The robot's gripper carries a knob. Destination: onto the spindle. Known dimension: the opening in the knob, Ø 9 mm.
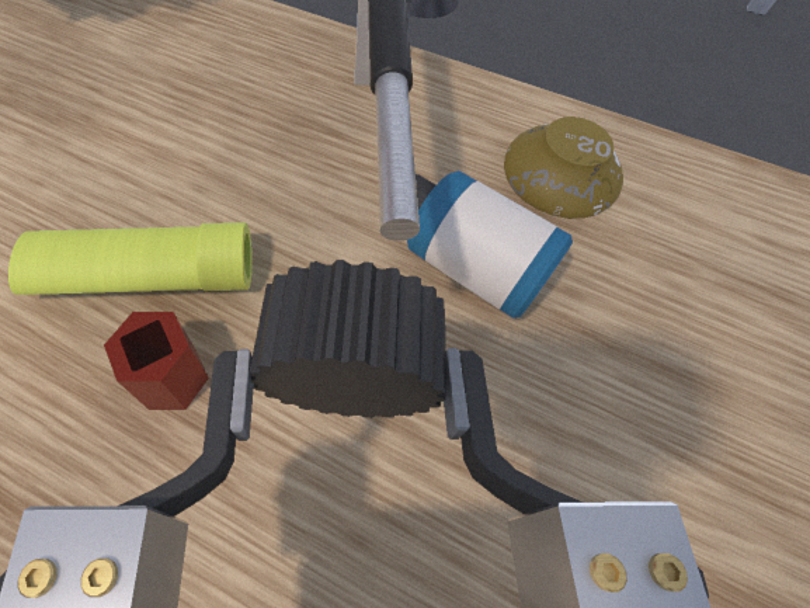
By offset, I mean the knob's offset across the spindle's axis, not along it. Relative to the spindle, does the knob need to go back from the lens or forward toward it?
Back from the lens, 1 mm.
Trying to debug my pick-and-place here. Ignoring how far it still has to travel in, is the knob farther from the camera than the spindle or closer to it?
Closer
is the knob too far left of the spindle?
yes
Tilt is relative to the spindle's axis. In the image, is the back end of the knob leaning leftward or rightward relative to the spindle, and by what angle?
Leftward, 5.0°
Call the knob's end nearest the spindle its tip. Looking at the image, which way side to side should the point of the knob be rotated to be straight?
Left
